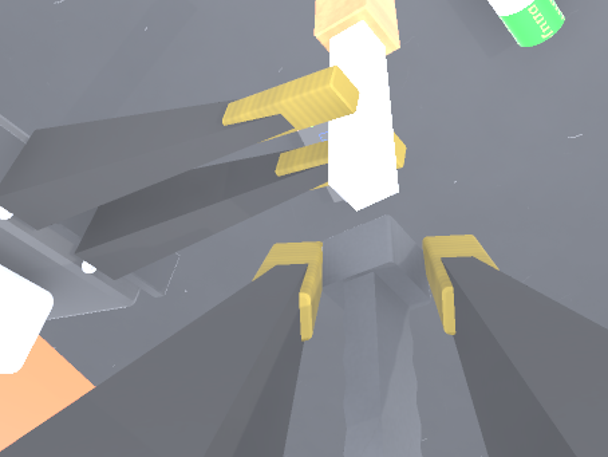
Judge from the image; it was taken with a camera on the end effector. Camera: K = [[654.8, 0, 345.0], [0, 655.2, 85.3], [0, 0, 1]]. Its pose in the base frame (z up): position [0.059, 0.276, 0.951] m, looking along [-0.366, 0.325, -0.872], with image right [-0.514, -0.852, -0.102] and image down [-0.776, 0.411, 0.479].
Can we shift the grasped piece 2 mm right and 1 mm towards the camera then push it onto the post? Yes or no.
No. That move goes the wrong way. Twist the grasped piece 3 degrees counterclockwise, as seen from its tail end. Shift the grasped piece 2 mm left and 1 mm towards the camera. Then slide it straight on.
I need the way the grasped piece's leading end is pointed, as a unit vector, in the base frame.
[0.21, 0.00, -0.98]
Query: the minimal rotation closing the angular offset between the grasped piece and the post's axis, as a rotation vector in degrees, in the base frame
[0, 0, 0]
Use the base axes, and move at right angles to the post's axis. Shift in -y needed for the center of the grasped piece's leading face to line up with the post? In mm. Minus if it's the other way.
-1
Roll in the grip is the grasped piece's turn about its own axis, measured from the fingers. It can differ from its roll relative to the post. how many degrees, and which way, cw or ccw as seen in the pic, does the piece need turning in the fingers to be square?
29° cw
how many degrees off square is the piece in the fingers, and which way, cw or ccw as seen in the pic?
29° ccw
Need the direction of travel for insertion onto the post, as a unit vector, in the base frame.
[0.21, 0.00, -0.98]
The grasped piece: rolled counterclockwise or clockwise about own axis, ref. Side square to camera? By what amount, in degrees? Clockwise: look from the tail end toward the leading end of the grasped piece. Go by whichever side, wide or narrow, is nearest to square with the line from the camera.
counterclockwise, 29 degrees
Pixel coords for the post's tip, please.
(363, 187)
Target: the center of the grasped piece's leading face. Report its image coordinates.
(374, 247)
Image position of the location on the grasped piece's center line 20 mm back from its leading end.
(379, 342)
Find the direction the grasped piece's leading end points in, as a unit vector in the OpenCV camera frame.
[-0.01, -0.63, 0.77]
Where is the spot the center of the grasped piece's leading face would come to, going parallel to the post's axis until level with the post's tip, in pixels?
(371, 189)
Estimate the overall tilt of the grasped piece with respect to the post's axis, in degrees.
0 degrees
